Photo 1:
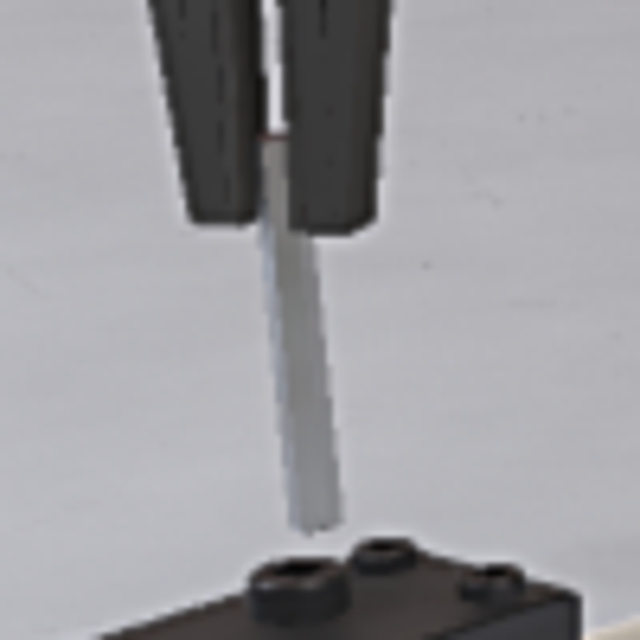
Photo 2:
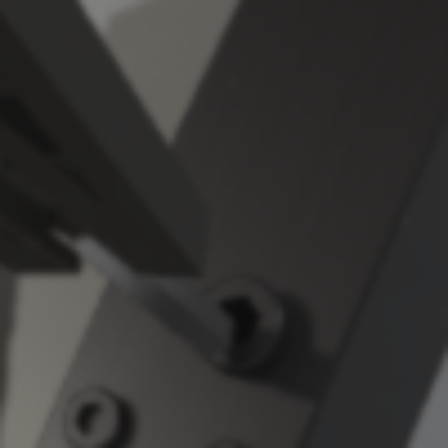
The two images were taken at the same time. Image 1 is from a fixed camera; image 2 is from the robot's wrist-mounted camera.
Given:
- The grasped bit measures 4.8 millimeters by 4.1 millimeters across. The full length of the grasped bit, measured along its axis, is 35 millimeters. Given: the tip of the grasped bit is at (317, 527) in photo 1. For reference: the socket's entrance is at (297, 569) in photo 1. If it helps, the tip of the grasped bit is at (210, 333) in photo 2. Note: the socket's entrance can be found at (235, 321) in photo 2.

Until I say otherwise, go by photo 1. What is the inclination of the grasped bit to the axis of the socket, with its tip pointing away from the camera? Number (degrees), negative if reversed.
-3

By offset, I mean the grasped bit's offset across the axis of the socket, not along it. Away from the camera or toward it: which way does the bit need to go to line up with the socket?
toward

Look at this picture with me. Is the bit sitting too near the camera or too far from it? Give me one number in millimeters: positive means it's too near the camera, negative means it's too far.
-1.2 mm

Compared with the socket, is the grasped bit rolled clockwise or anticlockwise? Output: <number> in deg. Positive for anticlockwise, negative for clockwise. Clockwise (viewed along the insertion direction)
18

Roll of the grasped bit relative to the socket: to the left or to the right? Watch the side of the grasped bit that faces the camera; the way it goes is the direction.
Right

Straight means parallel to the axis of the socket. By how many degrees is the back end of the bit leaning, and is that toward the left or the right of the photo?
2°, toward the left.

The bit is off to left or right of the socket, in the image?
Right

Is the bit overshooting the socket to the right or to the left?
right
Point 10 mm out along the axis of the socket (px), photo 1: (290, 459)
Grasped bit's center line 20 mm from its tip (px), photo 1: (294, 305)
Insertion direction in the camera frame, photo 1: [0.04, 0.99, 0.13]
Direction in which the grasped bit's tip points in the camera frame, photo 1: [0.09, 0.99, 0.09]
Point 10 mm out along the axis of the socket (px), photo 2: (197, 289)
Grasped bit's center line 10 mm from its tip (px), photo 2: (177, 304)
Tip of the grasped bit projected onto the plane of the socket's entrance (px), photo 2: (222, 343)
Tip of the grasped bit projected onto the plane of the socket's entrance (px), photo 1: (319, 563)

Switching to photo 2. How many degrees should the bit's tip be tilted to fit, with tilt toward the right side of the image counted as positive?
3°

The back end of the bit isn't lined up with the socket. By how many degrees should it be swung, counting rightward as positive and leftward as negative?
-3°
